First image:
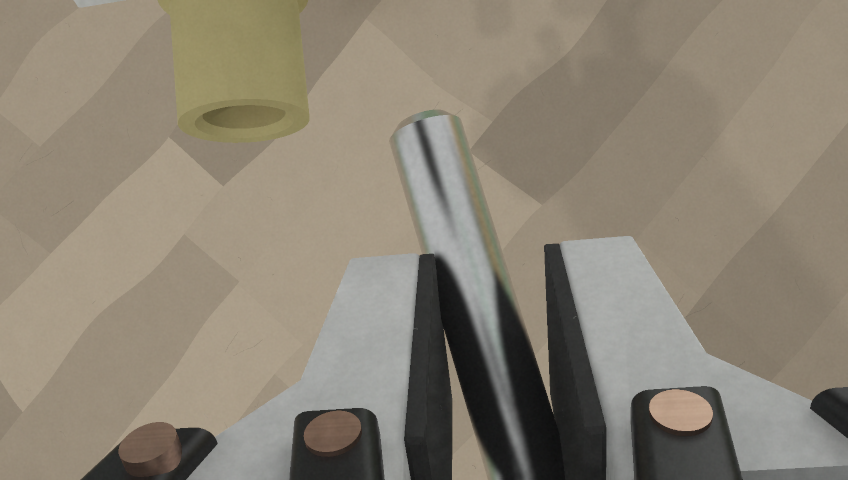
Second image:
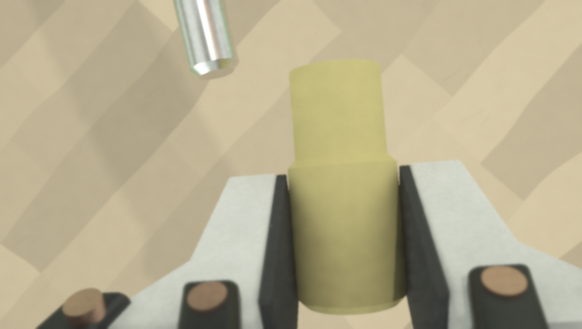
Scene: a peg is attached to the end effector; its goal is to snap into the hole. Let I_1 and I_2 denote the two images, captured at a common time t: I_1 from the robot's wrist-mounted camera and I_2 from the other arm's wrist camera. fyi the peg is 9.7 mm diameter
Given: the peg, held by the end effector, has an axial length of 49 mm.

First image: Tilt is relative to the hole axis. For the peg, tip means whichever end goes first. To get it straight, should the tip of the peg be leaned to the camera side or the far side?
Lean it 2° to the camera side.
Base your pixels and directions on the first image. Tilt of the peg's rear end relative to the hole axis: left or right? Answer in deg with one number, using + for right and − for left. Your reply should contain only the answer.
9
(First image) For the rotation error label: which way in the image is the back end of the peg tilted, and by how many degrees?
Right, 9°
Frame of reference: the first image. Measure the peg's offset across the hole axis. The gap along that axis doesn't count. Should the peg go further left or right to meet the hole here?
left
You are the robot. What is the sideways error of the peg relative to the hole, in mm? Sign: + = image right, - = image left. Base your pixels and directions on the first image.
+22.4 mm
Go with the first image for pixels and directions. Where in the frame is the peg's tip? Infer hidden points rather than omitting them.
(422,121)
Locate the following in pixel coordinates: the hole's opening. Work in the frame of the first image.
(245,122)
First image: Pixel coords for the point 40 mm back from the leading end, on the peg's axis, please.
(515,428)
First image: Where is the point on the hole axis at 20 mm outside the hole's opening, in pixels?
(258,277)
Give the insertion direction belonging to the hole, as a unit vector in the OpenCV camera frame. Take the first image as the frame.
[-0.12, -0.98, 0.16]
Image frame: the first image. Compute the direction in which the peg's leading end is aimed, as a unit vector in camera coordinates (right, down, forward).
[-0.28, -0.94, 0.18]
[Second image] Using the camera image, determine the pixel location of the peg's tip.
(216,74)
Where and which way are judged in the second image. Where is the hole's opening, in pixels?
(334,70)
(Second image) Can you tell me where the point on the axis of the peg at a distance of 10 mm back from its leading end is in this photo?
(204,23)
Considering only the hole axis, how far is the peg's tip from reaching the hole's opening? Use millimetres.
2.2 mm
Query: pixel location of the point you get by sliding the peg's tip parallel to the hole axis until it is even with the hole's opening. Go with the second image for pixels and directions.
(217,85)
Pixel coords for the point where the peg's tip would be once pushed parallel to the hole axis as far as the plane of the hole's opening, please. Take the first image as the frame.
(420,105)
